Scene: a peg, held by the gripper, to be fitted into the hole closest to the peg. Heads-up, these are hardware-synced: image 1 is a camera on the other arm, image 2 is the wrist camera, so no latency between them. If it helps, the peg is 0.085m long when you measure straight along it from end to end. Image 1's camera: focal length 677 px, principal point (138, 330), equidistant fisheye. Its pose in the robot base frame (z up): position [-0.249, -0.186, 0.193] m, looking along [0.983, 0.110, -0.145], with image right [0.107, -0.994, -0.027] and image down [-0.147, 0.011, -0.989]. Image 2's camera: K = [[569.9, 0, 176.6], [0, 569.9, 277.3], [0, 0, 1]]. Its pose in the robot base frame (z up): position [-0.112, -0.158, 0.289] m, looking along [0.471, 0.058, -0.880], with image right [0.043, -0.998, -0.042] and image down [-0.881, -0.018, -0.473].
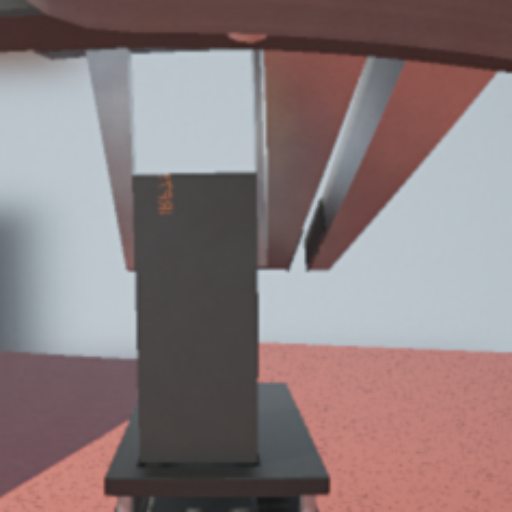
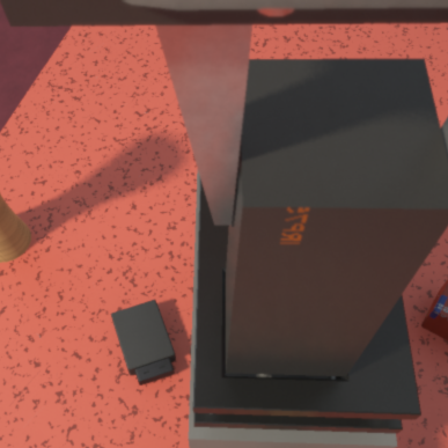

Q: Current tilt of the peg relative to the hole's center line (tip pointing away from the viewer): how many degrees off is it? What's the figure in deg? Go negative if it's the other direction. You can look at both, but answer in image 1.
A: -0.1
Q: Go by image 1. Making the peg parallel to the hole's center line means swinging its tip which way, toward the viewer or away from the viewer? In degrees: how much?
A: Away, 0.1 degrees
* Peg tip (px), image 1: (199, 444)
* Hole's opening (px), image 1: (199, 447)
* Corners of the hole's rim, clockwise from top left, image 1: (149, 431), (251, 431), (257, 466), (139, 466)
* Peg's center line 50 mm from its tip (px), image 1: (198, 291)
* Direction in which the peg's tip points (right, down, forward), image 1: [0.03, 0.99, 0.14]
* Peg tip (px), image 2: (282, 320)
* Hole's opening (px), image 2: (282, 321)
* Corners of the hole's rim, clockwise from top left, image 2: (225, 270), (335, 272), (345, 378), (224, 374)
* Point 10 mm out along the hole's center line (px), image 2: (286, 308)
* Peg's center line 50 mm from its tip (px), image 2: (308, 233)
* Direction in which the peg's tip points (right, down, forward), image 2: [0.04, 0.47, 0.88]
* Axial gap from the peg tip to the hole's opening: 1.2 mm
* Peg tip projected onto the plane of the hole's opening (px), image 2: (282, 321)
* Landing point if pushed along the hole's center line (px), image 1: (199, 447)
